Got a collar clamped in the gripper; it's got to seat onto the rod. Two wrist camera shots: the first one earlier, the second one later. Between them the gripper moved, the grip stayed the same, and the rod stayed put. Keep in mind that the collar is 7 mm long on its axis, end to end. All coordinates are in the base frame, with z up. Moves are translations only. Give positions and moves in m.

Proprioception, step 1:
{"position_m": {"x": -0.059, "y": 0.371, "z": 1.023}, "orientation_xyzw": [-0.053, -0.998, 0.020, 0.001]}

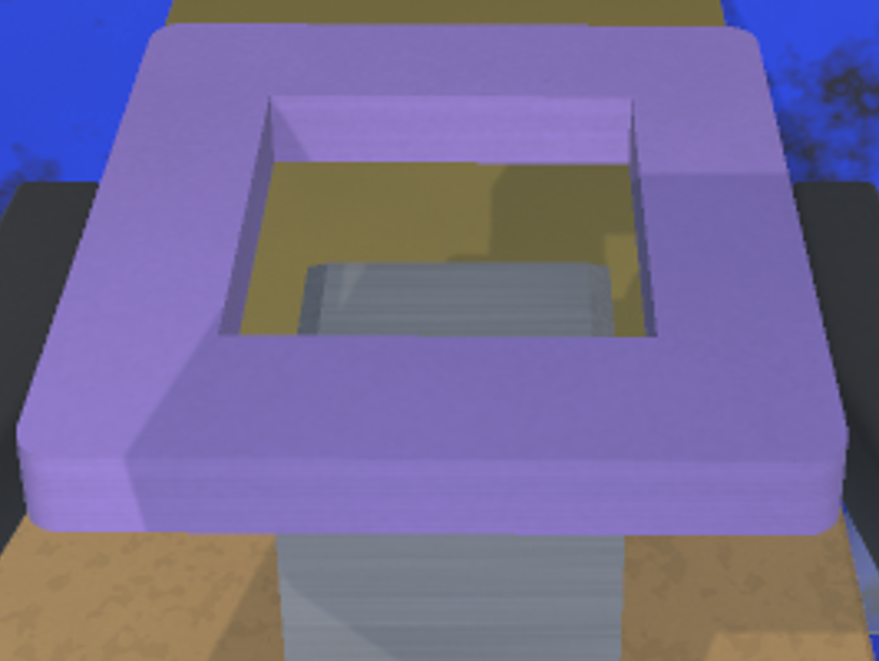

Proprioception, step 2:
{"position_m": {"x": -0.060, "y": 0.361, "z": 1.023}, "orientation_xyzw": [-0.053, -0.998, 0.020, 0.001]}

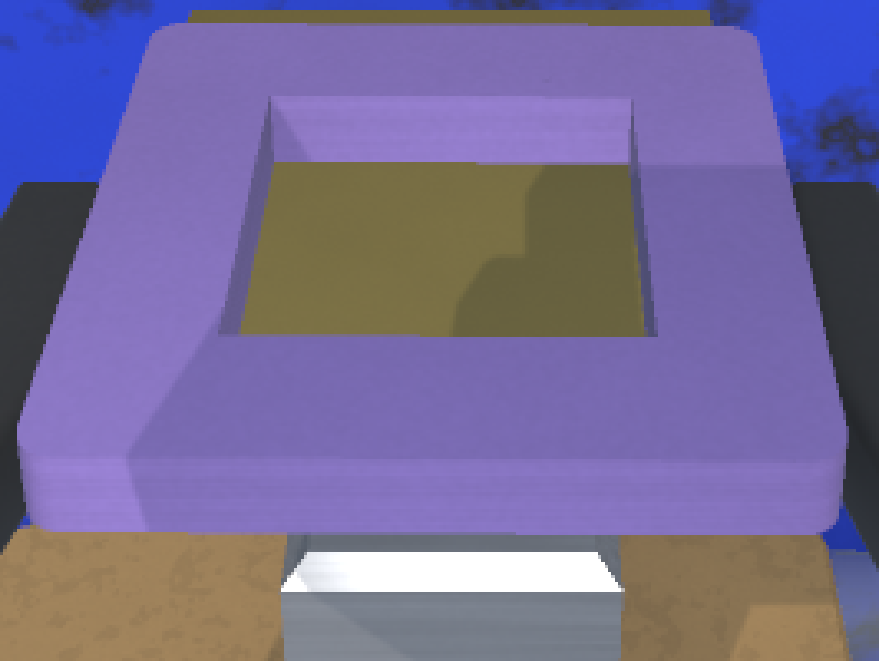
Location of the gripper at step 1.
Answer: {"x": -0.059, "y": 0.371, "z": 1.023}

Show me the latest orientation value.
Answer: [-0.053, -0.998, 0.020, 0.001]

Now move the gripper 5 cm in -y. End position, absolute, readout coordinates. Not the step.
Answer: {"x": -0.060, "y": 0.311, "z": 1.023}
